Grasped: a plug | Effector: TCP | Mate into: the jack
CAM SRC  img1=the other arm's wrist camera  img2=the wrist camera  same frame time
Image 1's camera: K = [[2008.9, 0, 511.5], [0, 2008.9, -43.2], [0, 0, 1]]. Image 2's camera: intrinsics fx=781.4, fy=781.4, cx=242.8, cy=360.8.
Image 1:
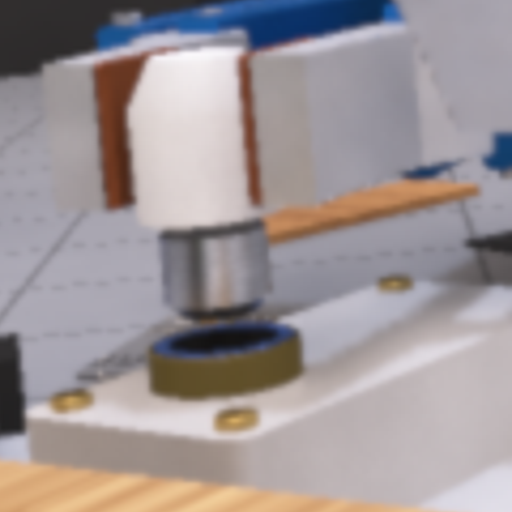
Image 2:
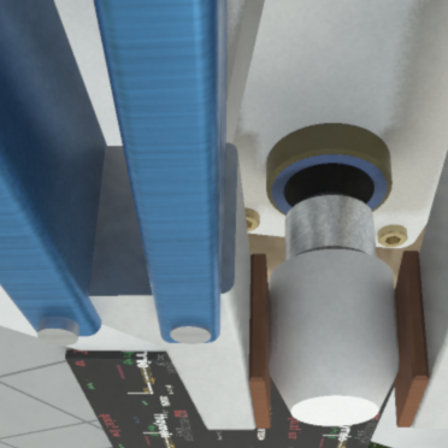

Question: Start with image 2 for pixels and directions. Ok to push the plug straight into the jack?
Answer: Yes. It's lined up and straight, so push it straight in.
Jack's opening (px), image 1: (223, 339)
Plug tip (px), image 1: (220, 312)
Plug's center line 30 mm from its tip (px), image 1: (200, 100)
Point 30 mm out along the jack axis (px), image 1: (204, 127)
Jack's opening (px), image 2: (328, 191)
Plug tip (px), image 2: (328, 210)
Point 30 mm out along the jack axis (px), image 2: (333, 349)
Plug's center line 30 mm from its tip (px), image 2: (333, 372)
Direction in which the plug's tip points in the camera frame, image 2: [0.02, -0.91, 0.40]
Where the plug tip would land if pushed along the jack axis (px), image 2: (328, 191)
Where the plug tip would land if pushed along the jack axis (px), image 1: (222, 339)
